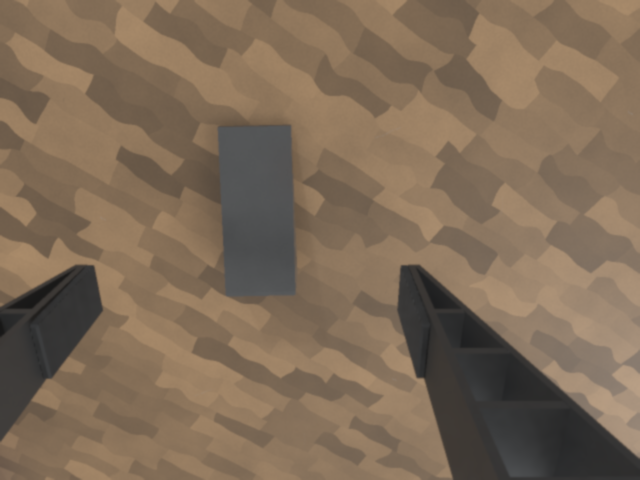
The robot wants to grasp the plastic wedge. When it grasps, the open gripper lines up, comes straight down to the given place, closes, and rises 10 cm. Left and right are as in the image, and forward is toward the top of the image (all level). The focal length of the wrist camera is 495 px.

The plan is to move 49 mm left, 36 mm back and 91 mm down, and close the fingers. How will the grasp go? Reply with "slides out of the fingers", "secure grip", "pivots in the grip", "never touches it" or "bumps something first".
bumps something first
